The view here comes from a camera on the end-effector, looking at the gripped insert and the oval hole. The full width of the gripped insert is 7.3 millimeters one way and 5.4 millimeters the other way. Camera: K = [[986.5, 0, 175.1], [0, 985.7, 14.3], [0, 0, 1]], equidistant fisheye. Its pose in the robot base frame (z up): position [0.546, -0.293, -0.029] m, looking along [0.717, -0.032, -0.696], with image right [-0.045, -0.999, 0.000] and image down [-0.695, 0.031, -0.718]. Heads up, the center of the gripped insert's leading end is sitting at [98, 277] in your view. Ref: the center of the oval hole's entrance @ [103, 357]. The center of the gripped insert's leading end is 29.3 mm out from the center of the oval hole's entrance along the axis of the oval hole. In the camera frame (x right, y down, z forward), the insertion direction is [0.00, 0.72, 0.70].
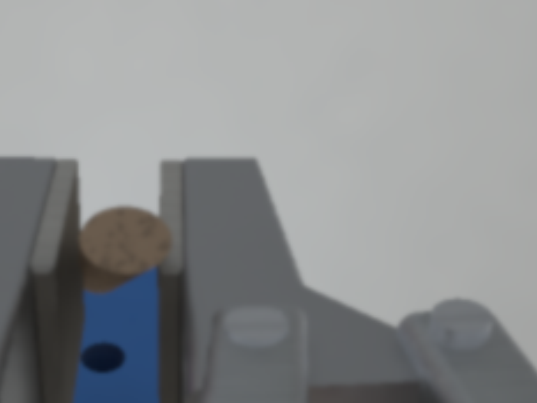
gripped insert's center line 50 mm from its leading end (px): [110, 261]
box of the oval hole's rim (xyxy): [80, 342, 125, 372]
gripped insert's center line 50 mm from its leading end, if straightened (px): [74, 65]
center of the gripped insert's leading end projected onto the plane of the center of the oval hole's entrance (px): [108, 356]
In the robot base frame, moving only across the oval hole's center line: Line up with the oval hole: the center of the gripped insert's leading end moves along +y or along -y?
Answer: +y
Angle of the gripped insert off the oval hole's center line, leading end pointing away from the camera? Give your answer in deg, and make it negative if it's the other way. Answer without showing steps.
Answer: +29
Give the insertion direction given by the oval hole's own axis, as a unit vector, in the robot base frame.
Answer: [0.00, 0.00, -1.00]
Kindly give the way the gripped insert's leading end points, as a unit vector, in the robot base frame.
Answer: [0.48, 0.08, -0.87]
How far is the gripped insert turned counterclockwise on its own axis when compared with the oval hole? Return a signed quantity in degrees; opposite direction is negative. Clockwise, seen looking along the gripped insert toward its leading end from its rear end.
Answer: -3
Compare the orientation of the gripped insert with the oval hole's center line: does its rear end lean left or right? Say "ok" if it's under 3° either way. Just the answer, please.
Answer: ok
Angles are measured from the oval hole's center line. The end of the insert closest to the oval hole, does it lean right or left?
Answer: It leans left.
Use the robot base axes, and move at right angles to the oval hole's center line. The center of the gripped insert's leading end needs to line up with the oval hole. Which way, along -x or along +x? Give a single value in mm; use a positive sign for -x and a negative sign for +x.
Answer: +0.2
